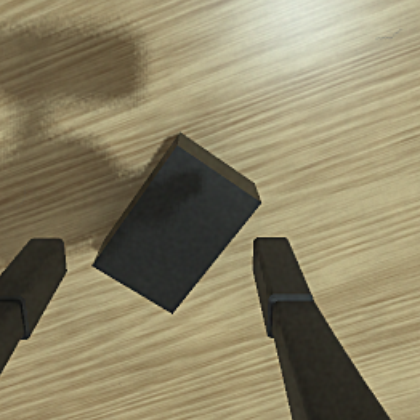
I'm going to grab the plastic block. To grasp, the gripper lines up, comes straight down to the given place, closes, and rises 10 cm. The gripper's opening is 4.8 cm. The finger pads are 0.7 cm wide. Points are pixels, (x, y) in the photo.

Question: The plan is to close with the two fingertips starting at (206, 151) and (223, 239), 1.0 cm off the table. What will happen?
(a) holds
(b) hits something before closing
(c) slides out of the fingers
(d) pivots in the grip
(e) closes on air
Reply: b
